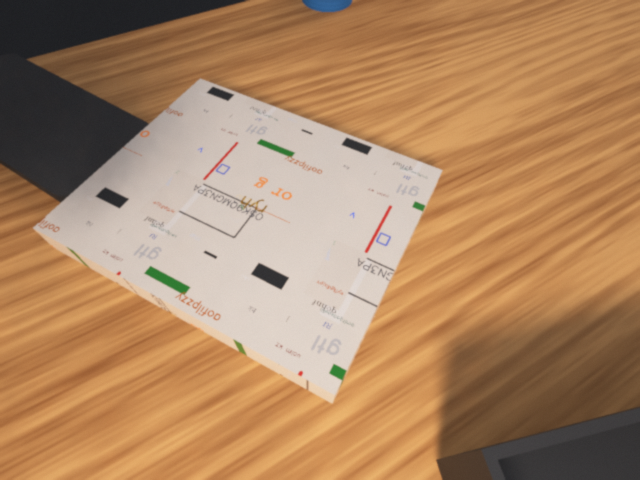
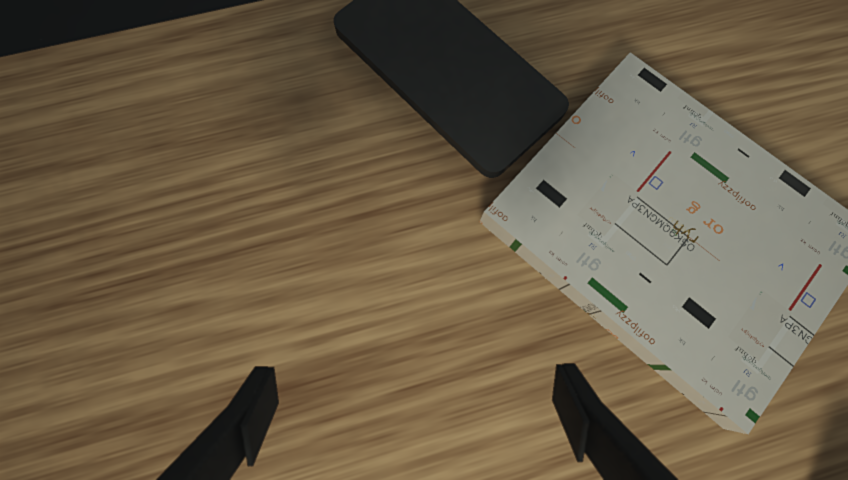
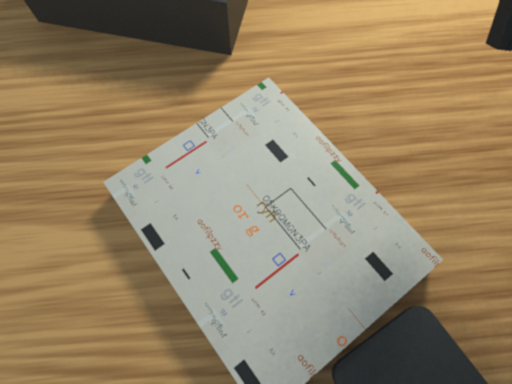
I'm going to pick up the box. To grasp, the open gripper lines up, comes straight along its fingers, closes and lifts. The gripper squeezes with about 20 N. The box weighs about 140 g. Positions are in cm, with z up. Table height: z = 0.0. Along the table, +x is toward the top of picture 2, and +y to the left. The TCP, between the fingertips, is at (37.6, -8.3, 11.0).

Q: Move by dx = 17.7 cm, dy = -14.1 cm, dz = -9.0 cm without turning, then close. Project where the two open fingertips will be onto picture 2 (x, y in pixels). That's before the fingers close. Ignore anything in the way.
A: (558, 90) and (710, 90)

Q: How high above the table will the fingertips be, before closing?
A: 2.0 cm

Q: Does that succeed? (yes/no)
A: no

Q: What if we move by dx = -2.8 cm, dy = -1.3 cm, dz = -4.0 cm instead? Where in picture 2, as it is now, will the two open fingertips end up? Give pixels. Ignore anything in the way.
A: (328, 449) and (560, 446)

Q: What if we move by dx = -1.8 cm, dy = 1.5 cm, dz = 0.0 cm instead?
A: (228, 437) and (513, 434)

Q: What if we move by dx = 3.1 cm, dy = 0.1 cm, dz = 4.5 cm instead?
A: (235, 277) and (586, 275)

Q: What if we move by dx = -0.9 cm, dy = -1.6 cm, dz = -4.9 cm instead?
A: (342, 399) and (558, 397)

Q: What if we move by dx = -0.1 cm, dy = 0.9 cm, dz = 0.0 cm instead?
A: (252, 387) and (529, 384)

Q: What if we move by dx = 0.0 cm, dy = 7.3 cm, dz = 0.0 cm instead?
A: (68, 384) and (349, 382)
